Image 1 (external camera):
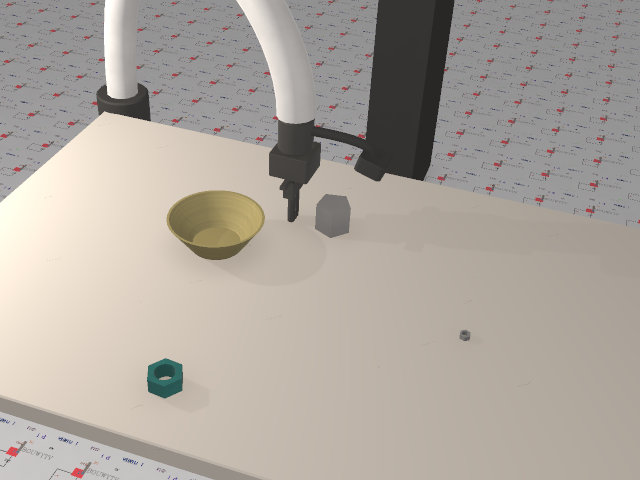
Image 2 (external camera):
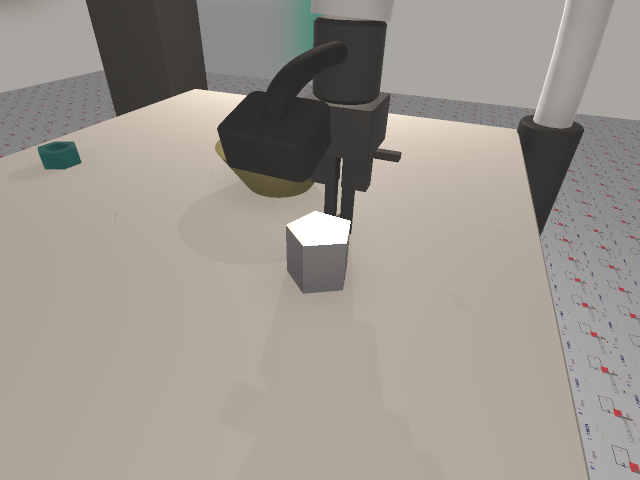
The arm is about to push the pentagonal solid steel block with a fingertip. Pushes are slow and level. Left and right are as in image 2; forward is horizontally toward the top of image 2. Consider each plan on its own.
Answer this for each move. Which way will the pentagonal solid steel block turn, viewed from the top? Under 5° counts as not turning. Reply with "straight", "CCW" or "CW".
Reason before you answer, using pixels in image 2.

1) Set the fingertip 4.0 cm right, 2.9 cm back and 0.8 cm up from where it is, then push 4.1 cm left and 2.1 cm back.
Center of mass: [319, 252]
Path: [386, 242] to [338, 256]
The line of the push goes through the center of mass.
That leaves almost no lever to turn it.
Answer: straight

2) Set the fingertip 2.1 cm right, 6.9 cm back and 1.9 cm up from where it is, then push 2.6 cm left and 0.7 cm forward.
Center of mass: [319, 252]
Path: [371, 260] to [335, 253]
Looking along the push, its line passes 0.1 cm left of the center of mass.
That leaves almost no lever to turn it.
Answer: straight

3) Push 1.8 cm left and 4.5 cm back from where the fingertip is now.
Center of mass: [319, 252]
Path: [337, 231] to [317, 260]
Looking along the push, its line passes 0.6 cm right of the center of mass.
Pushing on the right turns it counterclockwise.
Answer: CCW

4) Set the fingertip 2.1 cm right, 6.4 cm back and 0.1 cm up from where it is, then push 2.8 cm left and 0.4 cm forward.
Center of mass: [319, 252]
Path: [367, 274] to [331, 270]
The line of the push goes through the center of mass.
That leaves almost no lever to turn it.
Answer: straight
